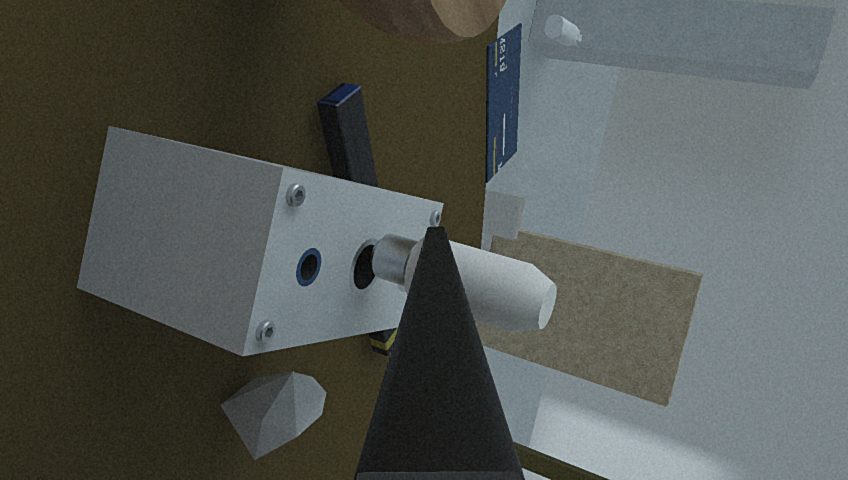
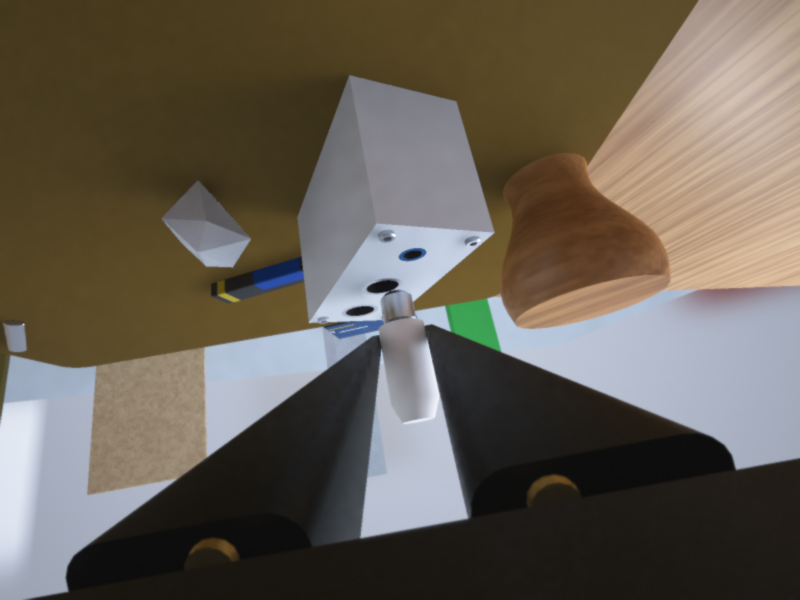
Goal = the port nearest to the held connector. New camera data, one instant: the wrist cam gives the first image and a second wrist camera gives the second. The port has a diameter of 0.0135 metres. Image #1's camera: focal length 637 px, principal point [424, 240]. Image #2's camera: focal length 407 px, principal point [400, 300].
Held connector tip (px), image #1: [379, 253]
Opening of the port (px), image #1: [366, 267]
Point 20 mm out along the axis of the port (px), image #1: [427, 285]
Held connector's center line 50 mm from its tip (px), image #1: [545, 305]
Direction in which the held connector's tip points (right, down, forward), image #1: [-0.86, -0.25, 0.45]
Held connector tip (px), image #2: [395, 294]
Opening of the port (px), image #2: [382, 286]
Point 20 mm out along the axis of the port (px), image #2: [390, 333]
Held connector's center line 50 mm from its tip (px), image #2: [418, 418]
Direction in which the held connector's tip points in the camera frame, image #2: [-0.17, -0.92, 0.36]
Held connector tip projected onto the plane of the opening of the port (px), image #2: [393, 286]
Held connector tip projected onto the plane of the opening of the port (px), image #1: [369, 250]
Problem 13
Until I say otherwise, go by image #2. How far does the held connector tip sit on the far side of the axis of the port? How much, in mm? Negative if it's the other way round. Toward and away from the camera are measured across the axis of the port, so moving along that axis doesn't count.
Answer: +1.7
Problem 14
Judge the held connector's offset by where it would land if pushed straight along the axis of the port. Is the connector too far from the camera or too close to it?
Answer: Too far from the camera, by 1.7 mm.
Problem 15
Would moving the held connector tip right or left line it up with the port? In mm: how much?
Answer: Left, 4.5 mm
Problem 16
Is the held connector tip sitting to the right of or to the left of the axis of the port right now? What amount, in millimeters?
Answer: Right, 4.5 mm
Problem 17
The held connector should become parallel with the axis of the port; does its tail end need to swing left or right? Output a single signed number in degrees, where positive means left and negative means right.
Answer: -0.1
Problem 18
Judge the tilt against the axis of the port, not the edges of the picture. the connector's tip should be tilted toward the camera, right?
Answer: yes
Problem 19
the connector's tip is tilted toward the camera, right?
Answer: no
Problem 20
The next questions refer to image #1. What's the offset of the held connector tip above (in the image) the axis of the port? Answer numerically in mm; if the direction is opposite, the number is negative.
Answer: +4.7
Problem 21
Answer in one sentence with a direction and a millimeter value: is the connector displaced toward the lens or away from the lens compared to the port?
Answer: It is displaced 1.1 mm toward the lens.
